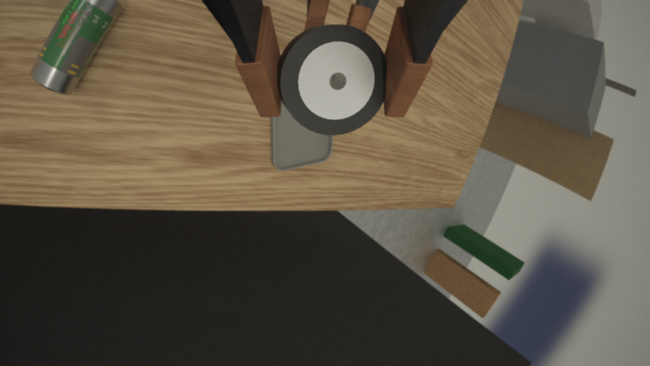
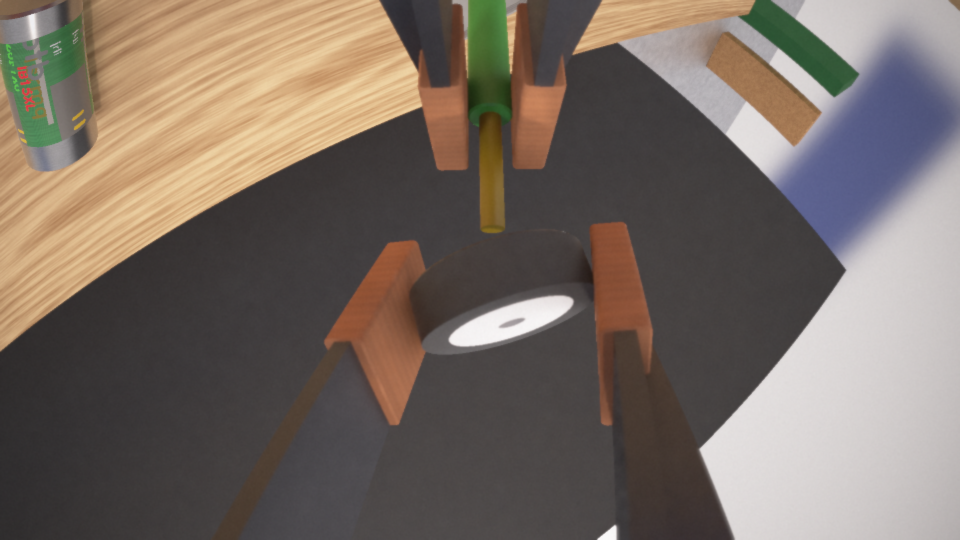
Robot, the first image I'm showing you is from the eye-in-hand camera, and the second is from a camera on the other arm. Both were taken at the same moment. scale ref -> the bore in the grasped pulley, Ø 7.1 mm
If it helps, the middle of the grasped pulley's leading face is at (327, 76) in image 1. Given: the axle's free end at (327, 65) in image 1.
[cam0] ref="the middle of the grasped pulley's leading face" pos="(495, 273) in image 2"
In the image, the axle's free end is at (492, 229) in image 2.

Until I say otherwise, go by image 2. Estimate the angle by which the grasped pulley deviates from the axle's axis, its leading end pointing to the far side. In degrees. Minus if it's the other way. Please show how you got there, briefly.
If it were straight, the grasped pulley would be seen about 76° from end-on
It's seen about 70° from end-on
Its back end leans 76 - 70 = 6° to the near side, so its leading end points to the far side
So: 6

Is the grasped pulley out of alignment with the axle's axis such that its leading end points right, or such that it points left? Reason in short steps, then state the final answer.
Leading end at (495, 273)
10 mm back along its center line: (507, 310)
If it were straight, that would be at (496, 313)
The difference has a component of 11.2 px right
At about 4.08 px/mm, that's 11.2 / 4.08 = 2.7 mm
Its back end leans asin(2.7 / 10) = 16° that way, so its leading end points left
So: Left

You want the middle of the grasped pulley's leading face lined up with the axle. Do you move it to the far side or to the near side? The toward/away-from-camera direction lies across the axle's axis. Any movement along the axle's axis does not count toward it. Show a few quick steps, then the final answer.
Leading end at (495, 273), axle at (492, 229)
Gap along the axis ≈ 10.9 mm
Pushed straight on, it lands at (494, 232)
Its miss has a component of 3.8 px to the far side
Scale that way ≈ 1.3 px/mm
Offset = 3.8 / 1.3 = 2.9 mm
So: Near side
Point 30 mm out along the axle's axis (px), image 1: (328, 79)
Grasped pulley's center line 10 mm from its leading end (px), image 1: (335, 80)
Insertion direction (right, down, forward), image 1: [0.00, -0.54, 0.84]
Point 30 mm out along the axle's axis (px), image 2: (495, 349)
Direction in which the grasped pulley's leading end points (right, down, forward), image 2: [-0.28, -0.89, 0.35]
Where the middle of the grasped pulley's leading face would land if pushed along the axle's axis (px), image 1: (327, 71)

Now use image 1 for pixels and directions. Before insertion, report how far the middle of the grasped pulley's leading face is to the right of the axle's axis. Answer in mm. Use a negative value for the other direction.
-0.1

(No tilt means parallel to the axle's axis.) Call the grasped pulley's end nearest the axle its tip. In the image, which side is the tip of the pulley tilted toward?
Left

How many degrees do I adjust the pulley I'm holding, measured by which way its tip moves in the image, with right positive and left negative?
17°
